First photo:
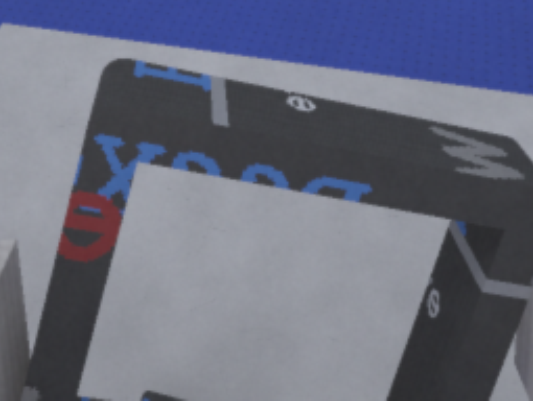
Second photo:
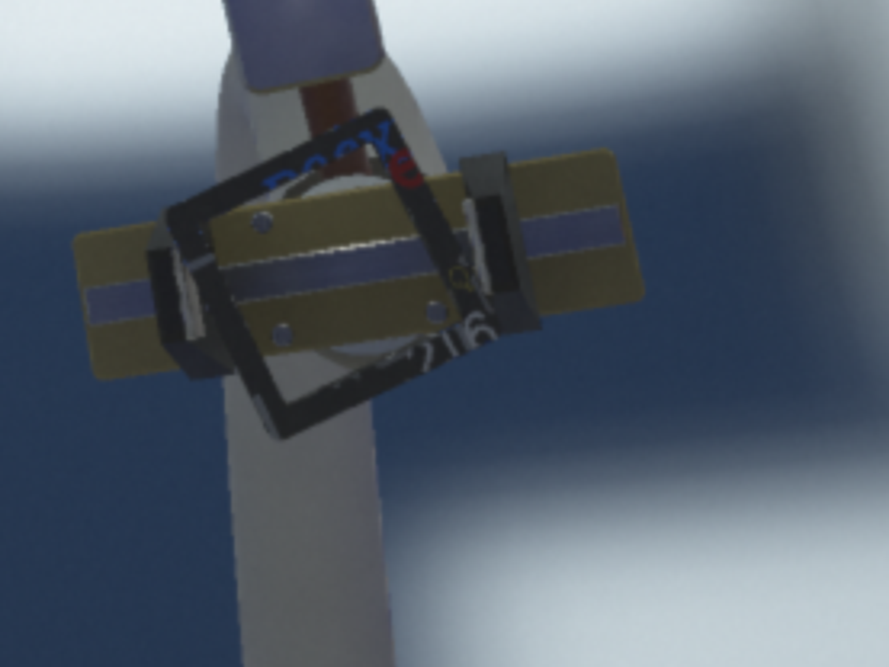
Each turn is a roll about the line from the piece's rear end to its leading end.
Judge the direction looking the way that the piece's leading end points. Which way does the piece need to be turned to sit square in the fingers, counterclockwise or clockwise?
Counterclockwise
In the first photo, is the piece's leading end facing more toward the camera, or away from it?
Away
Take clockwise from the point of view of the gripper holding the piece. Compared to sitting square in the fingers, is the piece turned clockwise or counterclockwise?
Clockwise
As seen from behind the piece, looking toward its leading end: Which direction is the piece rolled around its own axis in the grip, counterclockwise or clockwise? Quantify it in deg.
17 deg clockwise
